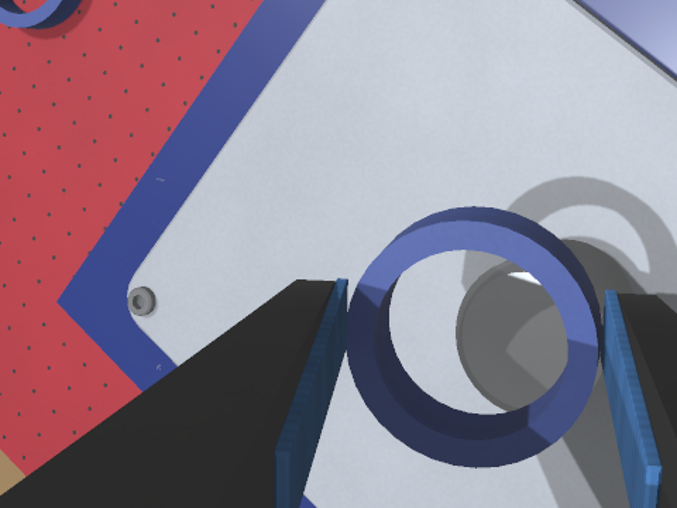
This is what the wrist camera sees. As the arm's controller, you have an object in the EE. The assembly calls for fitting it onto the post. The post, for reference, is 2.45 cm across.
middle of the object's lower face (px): (480, 324)
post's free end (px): (526, 340)
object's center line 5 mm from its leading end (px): (473, 338)
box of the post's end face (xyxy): [462, 272, 592, 408]
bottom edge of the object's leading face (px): (483, 440)
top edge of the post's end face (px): (526, 272)
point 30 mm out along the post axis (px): (458, 392)
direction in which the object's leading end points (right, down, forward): [0.16, -0.13, 0.98]
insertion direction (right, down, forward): [0.30, 0.02, 0.95]
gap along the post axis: 15 mm
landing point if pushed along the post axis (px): (511, 305)

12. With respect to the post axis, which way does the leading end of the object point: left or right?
left

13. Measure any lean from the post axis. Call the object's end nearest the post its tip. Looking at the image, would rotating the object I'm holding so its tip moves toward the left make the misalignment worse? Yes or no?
Yes

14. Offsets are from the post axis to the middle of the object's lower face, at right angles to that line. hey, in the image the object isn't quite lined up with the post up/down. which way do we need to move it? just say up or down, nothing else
down

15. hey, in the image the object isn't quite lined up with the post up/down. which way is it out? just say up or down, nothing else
up

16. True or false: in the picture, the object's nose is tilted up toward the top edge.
True
